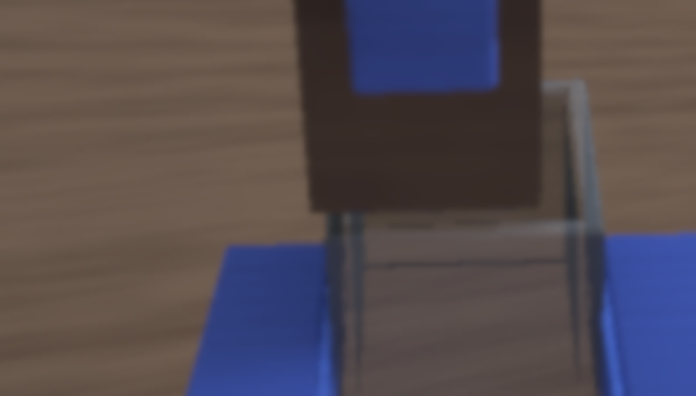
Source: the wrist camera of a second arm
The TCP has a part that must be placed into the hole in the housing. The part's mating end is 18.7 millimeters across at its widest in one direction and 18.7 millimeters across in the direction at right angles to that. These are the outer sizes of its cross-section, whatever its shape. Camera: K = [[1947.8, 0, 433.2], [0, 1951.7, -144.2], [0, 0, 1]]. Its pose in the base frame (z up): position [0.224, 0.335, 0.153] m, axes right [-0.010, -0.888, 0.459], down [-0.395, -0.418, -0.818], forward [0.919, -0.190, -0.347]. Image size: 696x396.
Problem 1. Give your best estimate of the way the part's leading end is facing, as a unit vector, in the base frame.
[0.15, -0.48, -0.86]

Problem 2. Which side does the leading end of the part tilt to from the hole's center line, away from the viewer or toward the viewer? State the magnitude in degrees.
Away, 6°

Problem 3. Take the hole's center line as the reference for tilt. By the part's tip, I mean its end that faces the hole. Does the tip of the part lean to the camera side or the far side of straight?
It leans to the far side, by 6°.

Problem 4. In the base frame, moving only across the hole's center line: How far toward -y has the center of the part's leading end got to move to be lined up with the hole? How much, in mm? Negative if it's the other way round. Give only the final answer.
2.7

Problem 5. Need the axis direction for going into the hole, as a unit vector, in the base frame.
[0.05, -0.49, -0.87]

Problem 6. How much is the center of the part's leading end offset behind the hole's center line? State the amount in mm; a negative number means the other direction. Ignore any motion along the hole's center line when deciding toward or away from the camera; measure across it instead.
-1.9

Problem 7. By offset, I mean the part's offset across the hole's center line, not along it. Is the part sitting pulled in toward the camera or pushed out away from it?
Pulled in toward the camera, 1.9 mm.

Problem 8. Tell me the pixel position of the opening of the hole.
(462,152)

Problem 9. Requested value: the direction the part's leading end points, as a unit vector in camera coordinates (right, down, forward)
[0.03, 0.85, 0.53]

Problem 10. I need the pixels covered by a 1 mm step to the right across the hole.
11.6

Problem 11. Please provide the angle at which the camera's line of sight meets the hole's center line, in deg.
55°

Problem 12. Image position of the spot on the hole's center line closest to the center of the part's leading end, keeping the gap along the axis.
(461,128)

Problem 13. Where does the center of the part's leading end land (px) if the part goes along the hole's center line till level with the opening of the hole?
(426,167)
